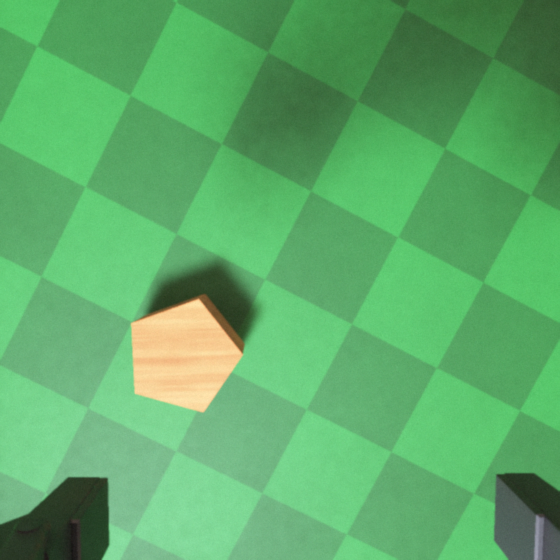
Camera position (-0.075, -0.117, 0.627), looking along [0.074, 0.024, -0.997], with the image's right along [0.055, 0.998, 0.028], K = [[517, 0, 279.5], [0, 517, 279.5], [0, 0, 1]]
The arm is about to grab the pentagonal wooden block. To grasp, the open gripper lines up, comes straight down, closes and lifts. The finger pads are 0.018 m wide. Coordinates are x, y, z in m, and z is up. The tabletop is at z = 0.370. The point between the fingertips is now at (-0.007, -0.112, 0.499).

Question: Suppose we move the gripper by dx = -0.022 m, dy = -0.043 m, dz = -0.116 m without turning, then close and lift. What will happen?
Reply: It's held firmly, and lifts cleanly.
